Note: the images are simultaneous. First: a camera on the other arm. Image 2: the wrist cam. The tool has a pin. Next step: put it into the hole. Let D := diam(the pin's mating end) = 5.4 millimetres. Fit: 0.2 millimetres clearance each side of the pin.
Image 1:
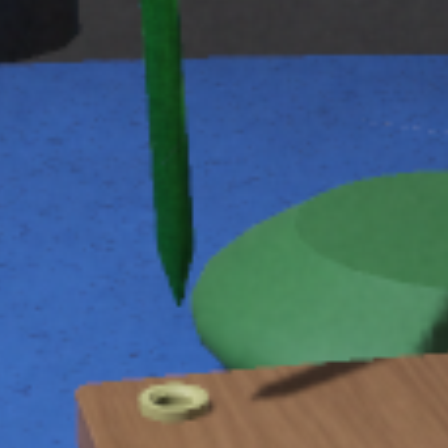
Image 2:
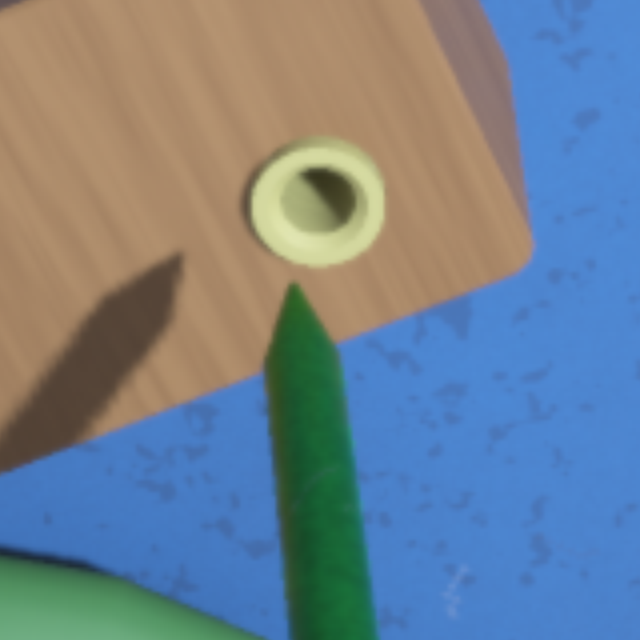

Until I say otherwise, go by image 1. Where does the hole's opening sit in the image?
(173, 397)
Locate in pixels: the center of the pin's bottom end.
(179, 305)
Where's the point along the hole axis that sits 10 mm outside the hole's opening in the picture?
(172, 334)
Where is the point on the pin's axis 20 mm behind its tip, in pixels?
(170, 167)
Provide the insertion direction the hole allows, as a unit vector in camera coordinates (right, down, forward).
[0.03, 0.85, 0.53]
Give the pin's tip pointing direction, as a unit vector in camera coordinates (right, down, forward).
[0.07, 0.93, 0.37]
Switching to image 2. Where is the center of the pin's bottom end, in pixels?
(293, 285)
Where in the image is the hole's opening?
(318, 207)
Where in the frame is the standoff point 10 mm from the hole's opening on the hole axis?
(318, 276)
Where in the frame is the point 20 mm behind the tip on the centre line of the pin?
(317, 491)
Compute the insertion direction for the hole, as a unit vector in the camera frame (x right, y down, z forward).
[0.00, -0.34, 0.94]
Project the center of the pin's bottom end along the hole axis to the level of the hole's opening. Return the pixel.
(295, 175)
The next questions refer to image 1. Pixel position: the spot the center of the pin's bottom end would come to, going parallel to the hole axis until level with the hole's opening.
(181, 405)
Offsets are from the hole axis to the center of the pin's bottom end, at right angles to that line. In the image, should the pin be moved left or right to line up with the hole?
Left
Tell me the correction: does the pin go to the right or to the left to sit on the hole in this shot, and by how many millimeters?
To the left, 1.0 millimeters
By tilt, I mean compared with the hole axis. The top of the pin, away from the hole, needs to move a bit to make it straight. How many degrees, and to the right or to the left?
2° to the right
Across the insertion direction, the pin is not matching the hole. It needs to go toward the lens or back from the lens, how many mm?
Back from the lens, 3.1 mm.
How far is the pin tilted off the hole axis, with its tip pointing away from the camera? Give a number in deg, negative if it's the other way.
-10
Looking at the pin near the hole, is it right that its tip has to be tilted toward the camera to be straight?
No
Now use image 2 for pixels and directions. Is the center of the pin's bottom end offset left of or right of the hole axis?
Left
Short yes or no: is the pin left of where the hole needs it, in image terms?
Yes
